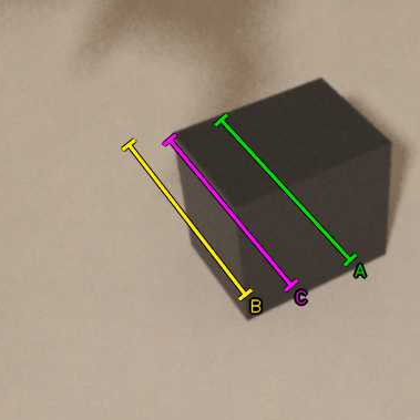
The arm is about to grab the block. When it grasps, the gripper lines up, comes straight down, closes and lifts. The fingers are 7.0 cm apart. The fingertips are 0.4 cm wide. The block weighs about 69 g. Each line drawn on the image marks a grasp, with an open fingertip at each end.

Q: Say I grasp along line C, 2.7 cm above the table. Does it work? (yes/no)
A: yes
